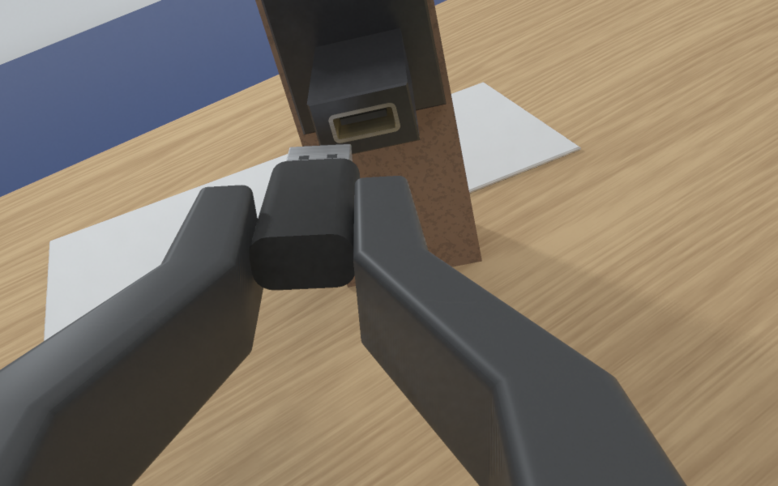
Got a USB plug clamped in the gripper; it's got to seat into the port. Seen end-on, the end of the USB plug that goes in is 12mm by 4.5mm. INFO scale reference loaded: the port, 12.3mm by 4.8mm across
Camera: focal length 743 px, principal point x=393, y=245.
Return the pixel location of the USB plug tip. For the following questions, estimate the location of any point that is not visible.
x=321, y=155

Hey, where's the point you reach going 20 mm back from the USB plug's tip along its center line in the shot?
x=313, y=202

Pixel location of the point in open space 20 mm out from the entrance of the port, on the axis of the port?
x=364, y=170

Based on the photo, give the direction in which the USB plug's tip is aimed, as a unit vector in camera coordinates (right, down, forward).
[-0.01, -0.51, 0.86]

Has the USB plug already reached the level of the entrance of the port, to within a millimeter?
no

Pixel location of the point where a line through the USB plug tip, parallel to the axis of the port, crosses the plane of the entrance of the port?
x=323, y=135

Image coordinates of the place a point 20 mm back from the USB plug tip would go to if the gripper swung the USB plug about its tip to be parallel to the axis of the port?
x=316, y=209

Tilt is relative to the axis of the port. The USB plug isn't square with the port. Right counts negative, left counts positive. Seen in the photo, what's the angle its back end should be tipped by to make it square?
-2°

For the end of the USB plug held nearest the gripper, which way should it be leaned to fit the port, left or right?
right

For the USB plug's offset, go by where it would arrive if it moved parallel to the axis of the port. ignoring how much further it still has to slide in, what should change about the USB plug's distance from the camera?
make it closer

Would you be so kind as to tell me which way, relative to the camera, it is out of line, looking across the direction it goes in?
Away from the camera

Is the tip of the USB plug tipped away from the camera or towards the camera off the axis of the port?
away

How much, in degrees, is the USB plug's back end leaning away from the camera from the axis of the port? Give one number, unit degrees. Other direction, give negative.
-4

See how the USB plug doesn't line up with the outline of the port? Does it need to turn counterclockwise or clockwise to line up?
counterclockwise

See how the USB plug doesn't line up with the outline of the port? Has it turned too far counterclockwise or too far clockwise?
clockwise
